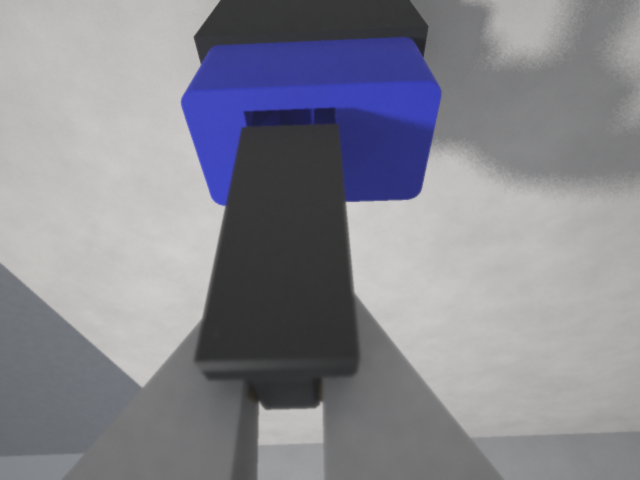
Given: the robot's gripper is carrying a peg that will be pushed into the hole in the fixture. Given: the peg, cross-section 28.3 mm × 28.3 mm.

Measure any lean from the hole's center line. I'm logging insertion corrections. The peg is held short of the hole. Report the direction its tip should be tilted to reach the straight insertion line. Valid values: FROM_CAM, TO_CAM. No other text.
FROM_CAM

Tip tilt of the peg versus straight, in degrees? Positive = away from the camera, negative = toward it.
-5°

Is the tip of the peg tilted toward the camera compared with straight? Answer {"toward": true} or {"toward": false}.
{"toward": true}

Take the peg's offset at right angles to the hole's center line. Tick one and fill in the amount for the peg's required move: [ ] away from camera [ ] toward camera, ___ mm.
Away from camera, 1.1 mm

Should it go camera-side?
No.
